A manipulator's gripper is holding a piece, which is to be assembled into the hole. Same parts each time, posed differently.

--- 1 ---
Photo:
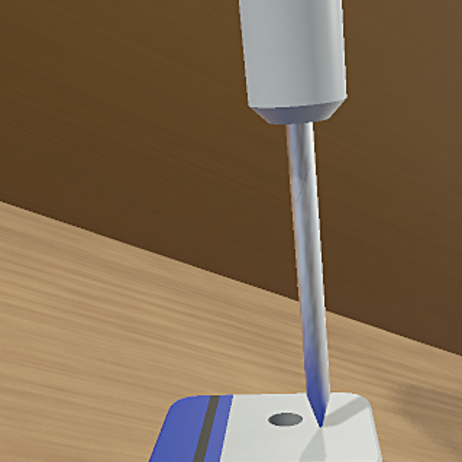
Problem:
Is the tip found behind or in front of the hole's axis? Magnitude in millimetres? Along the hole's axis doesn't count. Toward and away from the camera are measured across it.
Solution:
In front, 3 mm
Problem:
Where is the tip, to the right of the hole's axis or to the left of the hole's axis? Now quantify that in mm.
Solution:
Right, 4 mm
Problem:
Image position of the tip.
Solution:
[320, 426]

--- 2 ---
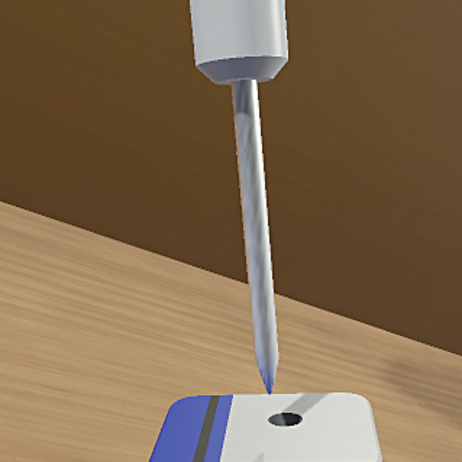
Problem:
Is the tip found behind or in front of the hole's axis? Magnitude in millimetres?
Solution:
In front, 2 mm
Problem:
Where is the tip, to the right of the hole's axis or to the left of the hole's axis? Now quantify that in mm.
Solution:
Left, 2 mm
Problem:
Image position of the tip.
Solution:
[269, 394]

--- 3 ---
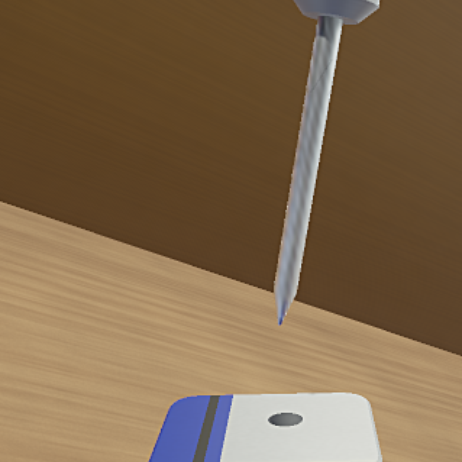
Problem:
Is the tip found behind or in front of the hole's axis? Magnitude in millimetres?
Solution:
Behind, 3 mm
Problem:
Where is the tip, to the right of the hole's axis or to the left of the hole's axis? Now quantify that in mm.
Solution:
0 mm
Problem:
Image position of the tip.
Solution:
[279, 324]

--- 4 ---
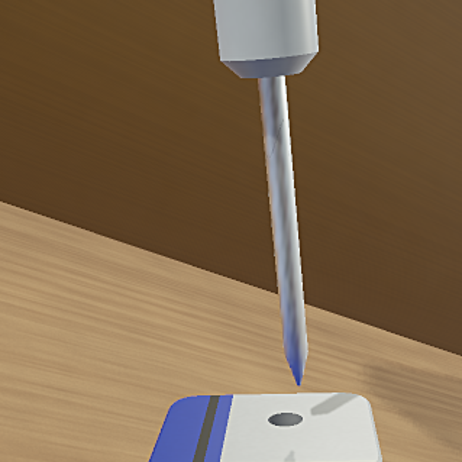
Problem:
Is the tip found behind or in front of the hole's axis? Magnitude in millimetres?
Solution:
In front, 1 mm
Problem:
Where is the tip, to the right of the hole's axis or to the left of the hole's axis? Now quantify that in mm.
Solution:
Right, 2 mm
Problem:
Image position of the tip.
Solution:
[299, 385]

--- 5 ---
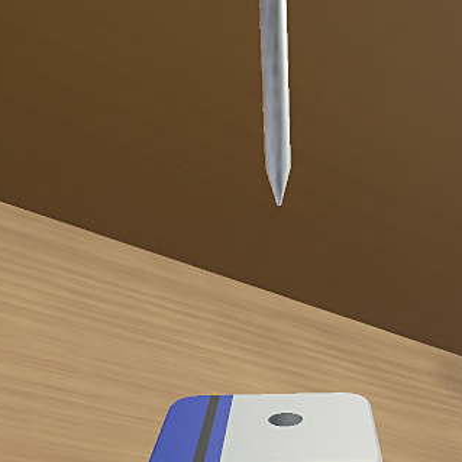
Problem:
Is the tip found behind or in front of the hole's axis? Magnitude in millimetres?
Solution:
0 mm
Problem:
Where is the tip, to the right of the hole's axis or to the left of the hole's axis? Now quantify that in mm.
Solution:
0 mm
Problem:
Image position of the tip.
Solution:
[279, 205]

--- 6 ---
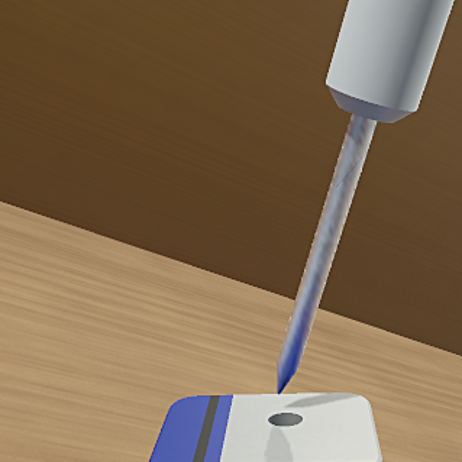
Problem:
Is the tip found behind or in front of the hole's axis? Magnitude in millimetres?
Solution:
Behind, 3 mm
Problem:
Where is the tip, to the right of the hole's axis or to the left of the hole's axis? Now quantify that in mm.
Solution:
Left, 1 mm
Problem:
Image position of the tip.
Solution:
[278, 393]

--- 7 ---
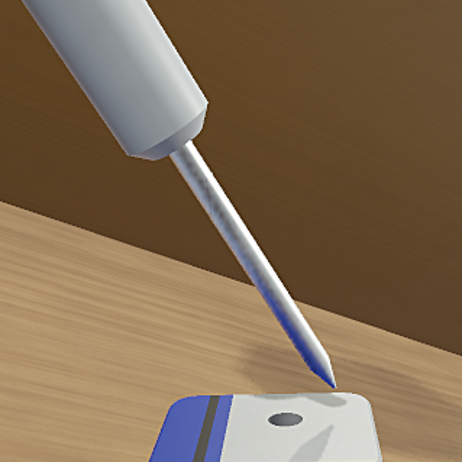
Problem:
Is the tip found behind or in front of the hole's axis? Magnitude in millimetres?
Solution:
Behind, 3 mm
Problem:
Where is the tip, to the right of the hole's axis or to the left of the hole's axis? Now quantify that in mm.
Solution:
Right, 7 mm
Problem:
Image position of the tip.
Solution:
[334, 387]

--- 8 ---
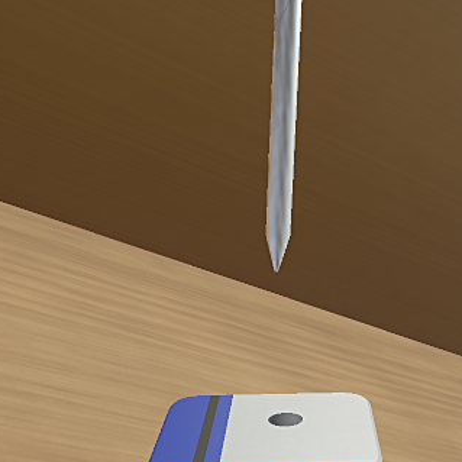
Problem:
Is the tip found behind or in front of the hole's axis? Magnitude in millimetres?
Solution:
Behind, 1 mm
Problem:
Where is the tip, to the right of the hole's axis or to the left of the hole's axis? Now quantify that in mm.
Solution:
Left, 1 mm
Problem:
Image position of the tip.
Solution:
[276, 271]
